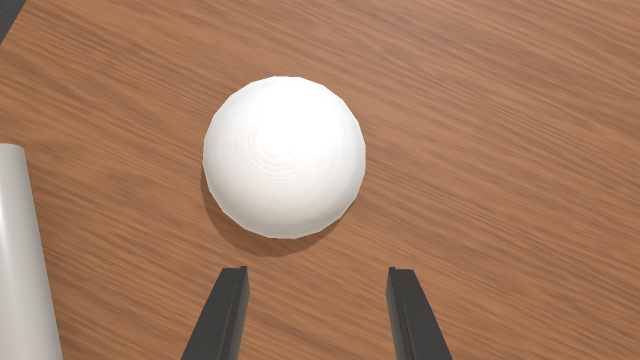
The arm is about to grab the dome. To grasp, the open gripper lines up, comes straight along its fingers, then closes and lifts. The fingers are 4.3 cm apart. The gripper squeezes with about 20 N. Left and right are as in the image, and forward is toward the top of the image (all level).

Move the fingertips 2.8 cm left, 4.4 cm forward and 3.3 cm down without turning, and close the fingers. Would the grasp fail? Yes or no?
Yes
